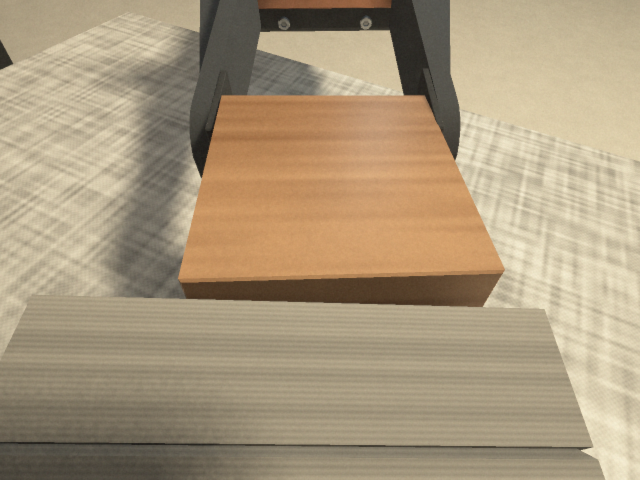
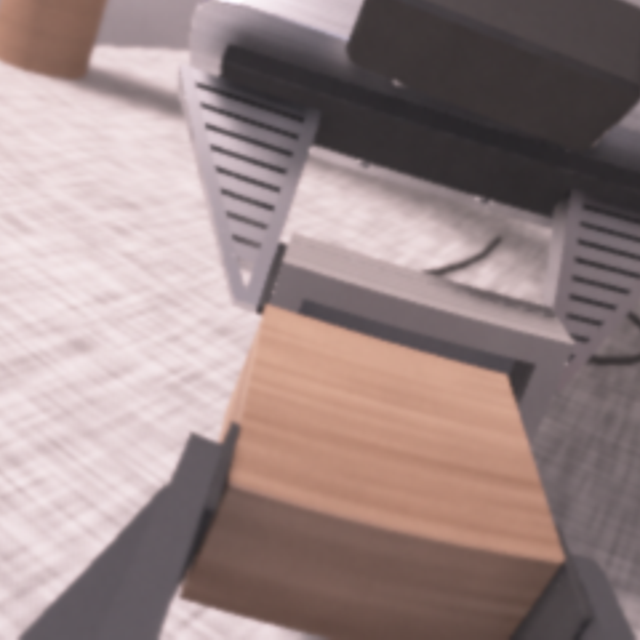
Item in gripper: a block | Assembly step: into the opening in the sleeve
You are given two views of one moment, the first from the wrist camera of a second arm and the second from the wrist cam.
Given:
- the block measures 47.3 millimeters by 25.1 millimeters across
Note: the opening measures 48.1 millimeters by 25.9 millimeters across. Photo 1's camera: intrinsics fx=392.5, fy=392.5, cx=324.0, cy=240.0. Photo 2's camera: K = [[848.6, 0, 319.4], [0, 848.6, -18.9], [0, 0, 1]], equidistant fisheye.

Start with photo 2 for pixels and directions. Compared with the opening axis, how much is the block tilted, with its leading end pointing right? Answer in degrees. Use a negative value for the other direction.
0
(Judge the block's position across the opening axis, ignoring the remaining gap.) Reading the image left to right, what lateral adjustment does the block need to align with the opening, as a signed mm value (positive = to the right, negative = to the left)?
+7 mm
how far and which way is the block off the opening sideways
7 mm left
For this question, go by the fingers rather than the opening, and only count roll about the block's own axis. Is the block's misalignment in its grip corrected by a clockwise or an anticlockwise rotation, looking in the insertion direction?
Clockwise
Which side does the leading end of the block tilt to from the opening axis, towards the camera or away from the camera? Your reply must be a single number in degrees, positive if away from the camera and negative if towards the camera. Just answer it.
-7
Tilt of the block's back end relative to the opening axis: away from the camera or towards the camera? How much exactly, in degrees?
away, 7°
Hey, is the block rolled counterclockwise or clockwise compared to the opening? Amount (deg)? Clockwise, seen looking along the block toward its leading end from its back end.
clockwise, 2°
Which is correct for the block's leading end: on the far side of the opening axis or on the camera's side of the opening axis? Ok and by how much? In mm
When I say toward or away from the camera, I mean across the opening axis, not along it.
camera's side, 3 mm
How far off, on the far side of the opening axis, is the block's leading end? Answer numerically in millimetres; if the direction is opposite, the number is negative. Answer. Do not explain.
-3
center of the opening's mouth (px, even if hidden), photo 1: x=296, y=356
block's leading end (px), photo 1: x=340, y=321
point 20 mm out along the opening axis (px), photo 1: x=300, y=250
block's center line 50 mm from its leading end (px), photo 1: x=323, y=147
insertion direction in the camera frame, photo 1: [0.00, 0.81, -0.58]
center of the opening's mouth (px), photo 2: x=400, y=390
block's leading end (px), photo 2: x=365, y=394
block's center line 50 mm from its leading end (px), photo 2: x=369, y=576
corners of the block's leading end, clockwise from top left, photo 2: x=266, y=303, x=506, y=374, x=454, y=472, x=226, y=407
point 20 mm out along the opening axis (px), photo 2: x=404, y=437
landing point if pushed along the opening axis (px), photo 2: x=365, y=381
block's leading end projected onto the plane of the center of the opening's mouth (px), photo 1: x=341, y=357
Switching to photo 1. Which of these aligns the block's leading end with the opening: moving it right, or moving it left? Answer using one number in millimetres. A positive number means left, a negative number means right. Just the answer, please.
7
